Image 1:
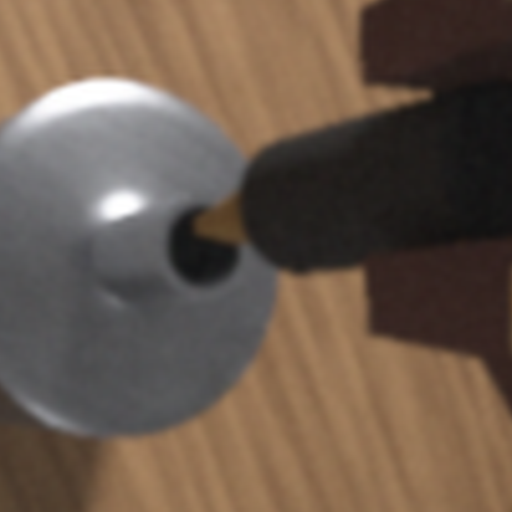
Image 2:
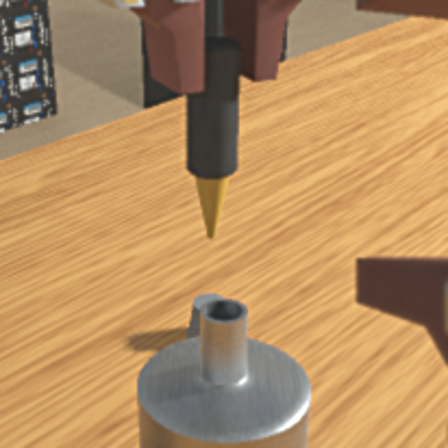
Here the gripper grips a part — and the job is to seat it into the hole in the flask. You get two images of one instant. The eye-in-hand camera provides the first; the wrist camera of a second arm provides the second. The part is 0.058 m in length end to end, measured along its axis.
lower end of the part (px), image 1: (203, 225)
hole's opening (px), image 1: (204, 246)
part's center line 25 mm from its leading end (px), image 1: (312, 203)
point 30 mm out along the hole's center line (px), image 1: (321, 228)
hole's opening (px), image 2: (223, 310)
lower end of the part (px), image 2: (211, 237)
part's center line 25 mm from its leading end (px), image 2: (211, 159)
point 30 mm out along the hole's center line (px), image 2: (224, 219)
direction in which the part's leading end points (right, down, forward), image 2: [0.03, 0.89, 0.46]
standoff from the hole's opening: 19.6 mm
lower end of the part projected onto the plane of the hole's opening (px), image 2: (211, 294)
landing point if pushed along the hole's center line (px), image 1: (135, 238)
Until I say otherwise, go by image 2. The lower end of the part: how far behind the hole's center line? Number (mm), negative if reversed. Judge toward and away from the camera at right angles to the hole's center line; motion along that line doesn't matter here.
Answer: 9.2
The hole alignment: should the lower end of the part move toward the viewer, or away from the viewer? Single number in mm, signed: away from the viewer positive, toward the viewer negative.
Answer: -9.2
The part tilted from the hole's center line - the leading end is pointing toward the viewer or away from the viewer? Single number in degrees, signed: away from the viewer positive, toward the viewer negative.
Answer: 0
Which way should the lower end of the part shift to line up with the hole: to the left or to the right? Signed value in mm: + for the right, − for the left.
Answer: 3.9
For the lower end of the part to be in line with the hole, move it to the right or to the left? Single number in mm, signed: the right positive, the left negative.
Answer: 3.9
